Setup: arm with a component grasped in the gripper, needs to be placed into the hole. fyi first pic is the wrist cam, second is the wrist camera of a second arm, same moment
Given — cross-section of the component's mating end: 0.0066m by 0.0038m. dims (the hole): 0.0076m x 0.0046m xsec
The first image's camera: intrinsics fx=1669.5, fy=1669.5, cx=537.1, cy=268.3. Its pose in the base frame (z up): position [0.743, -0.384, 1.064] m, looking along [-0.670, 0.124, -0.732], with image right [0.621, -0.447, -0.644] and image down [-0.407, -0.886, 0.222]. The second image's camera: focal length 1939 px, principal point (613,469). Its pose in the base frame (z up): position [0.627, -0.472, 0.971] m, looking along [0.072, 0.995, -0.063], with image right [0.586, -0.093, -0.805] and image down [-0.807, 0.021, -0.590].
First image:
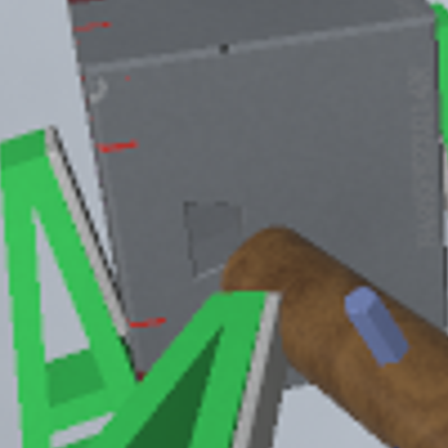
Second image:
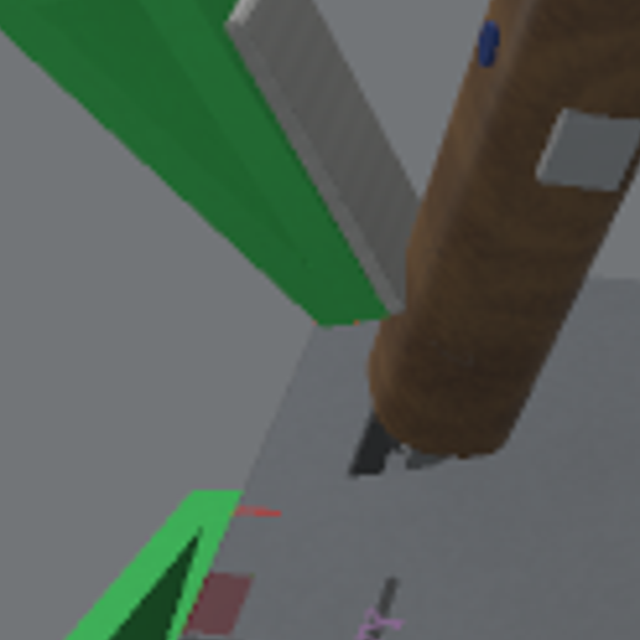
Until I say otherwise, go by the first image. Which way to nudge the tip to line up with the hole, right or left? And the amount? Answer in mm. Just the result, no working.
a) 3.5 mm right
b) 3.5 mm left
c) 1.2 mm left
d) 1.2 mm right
c
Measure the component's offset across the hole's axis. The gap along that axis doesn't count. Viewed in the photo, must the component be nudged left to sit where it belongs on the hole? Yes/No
Yes
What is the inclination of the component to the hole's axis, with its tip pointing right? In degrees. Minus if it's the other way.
-22
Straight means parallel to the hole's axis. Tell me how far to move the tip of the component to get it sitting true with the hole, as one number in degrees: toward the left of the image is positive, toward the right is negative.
-22°
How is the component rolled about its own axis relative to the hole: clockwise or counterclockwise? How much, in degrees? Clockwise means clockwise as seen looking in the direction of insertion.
counterclockwise, 23°
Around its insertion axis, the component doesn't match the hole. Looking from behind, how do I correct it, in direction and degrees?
Clockwise by 23°
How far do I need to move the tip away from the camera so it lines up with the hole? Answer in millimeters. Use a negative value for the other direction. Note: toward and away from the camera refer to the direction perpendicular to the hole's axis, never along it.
-2.1
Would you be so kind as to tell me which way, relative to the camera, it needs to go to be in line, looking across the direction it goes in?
Toward the camera
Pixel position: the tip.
(238,255)
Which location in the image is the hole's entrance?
(217,236)
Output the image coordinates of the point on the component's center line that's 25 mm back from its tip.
(406,383)
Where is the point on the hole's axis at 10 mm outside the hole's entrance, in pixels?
(237,299)
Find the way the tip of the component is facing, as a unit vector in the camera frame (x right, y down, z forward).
[-0.64, -0.40, 0.66]
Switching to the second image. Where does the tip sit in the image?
(416,452)
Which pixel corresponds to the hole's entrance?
(401,435)
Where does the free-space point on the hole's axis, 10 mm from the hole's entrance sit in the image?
(382,312)
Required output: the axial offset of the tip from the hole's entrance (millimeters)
0.6 mm
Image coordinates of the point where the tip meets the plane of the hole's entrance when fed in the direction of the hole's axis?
(417,459)
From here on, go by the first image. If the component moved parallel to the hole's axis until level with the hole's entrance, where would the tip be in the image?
(237,252)
